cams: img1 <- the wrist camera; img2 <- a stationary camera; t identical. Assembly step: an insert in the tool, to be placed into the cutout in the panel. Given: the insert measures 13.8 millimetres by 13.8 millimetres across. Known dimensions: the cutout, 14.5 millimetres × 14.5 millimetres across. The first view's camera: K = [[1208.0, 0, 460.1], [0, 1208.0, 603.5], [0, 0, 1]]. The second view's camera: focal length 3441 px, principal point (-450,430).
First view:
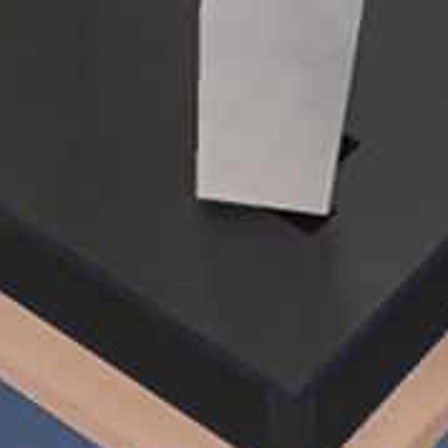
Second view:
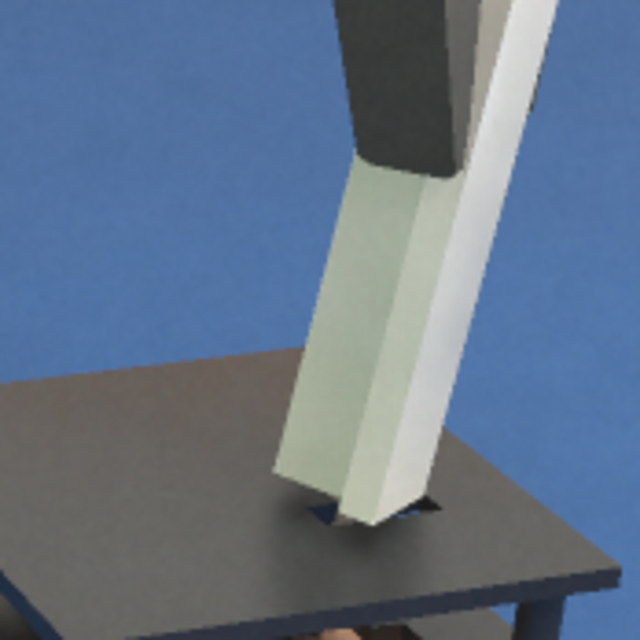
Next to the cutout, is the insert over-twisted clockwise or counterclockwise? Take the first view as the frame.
counterclockwise
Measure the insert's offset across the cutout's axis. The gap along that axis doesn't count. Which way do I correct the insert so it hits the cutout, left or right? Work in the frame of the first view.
right
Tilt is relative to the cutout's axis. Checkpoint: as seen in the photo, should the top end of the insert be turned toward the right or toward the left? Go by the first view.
left
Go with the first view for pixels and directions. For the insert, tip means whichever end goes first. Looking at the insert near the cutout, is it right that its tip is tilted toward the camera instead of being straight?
No
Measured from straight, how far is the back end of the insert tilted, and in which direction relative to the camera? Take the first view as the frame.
5°, toward the camera
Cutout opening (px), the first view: (300,166)
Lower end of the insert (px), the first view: (266,154)
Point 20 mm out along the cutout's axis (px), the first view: (292,9)
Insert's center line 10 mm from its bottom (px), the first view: (272,86)
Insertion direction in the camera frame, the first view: [-0.08, 0.43, 0.90]
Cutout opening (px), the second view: (352,489)
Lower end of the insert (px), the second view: (340,488)
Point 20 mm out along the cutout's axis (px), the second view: (373,323)
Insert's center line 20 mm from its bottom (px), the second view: (385,318)
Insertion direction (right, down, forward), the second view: [-0.01, 0.91, 0.42]
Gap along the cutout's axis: 1.6 mm
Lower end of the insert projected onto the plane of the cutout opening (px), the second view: (339,501)
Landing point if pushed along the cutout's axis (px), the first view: (267,165)
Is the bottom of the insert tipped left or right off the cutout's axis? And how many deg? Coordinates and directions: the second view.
7 degrees left
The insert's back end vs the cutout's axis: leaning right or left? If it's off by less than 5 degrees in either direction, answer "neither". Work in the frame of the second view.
Right
